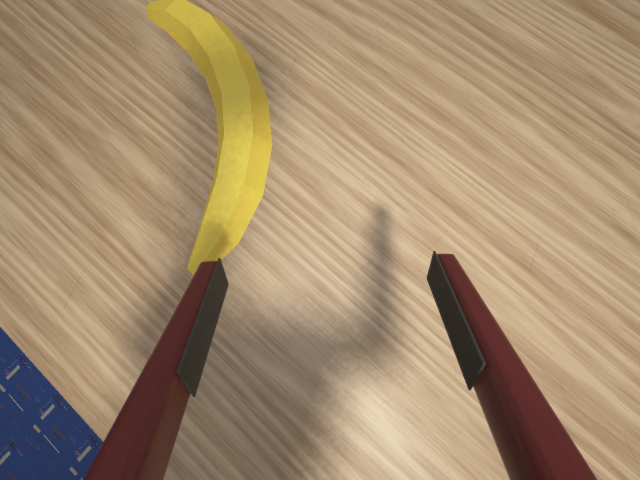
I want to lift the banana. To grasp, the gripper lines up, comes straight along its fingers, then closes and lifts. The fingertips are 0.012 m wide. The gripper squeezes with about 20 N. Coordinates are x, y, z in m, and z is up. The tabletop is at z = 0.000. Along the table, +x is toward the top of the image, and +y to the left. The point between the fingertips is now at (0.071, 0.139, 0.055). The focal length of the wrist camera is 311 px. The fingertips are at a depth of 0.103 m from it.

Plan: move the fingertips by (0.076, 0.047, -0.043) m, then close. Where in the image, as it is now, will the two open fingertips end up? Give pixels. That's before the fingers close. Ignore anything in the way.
(170, 133) and (301, 128)

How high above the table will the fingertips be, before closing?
0.012 m

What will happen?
It's held firmly, and lifts cleanly.
